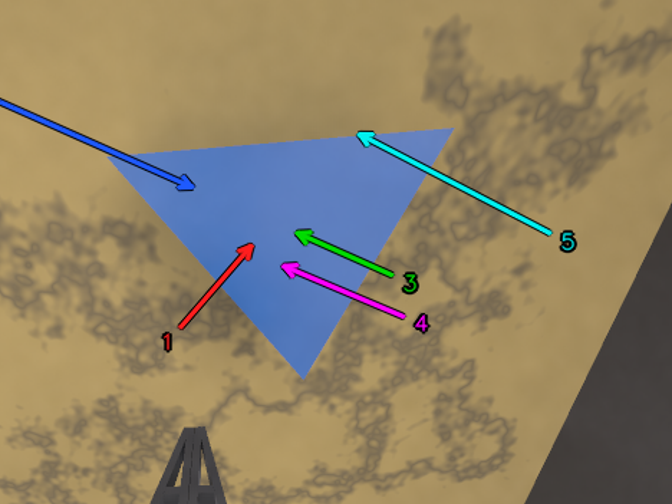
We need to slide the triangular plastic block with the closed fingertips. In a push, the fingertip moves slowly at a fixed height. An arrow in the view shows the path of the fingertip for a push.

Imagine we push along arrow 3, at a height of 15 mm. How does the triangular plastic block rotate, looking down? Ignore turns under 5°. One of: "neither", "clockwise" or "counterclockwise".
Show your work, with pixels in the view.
The push goes from (391, 274) to (297, 233).
In the view, it goes mostly left.
The center of mass is at (275, 224).
The push's line passes through the center of mass.
Pushing left, through the center of mass, slides it with almost no turn.
Answer: neither
